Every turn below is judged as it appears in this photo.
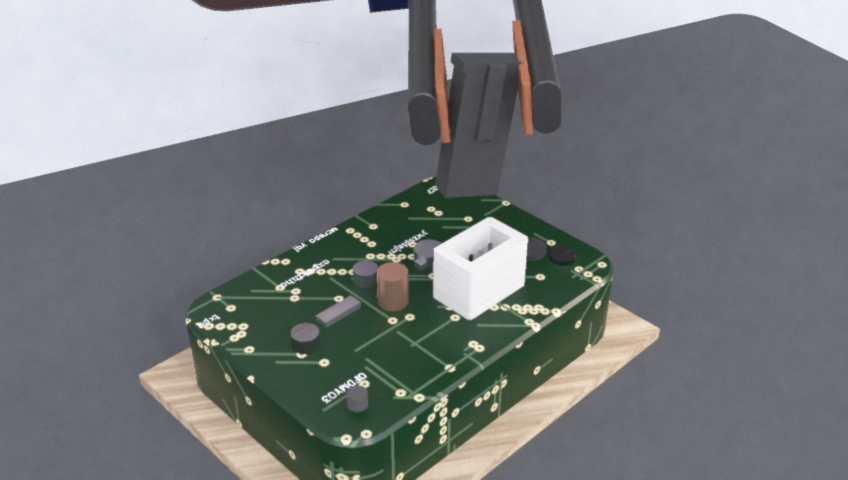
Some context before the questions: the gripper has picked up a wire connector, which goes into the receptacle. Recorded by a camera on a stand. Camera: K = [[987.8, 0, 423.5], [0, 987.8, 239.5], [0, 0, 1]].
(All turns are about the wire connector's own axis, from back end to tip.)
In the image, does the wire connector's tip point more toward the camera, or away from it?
away
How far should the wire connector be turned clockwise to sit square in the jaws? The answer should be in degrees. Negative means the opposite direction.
23.3
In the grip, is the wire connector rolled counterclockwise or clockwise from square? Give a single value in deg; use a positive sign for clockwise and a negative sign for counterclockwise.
-23.3
